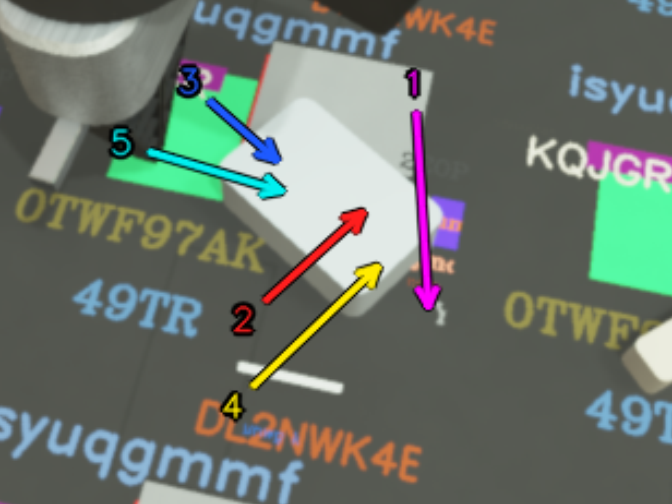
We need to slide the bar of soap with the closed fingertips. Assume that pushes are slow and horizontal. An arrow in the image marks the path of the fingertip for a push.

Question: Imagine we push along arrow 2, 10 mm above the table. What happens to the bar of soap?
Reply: It slides, and turns counterclockwise by about 40° (seen from above).
